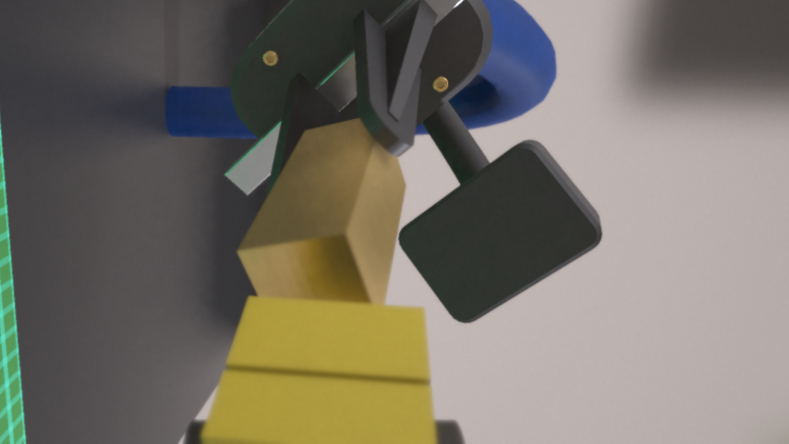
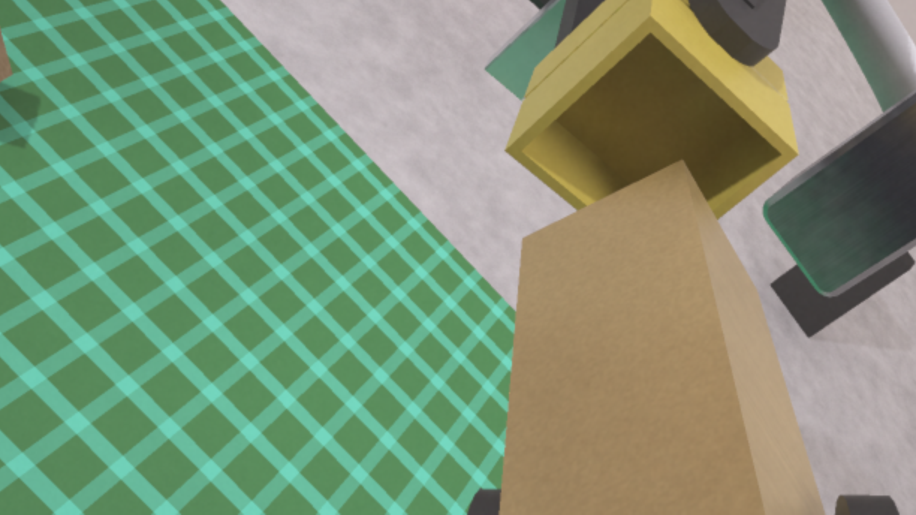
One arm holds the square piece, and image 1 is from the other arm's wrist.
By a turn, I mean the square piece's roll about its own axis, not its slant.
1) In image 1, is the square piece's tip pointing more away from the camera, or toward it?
toward
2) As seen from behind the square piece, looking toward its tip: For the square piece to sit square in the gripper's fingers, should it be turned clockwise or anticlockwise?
clockwise
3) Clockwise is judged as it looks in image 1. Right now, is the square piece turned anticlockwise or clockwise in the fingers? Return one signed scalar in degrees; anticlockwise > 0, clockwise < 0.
-27
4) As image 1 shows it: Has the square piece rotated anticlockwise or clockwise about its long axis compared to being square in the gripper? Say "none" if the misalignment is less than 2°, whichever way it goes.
clockwise
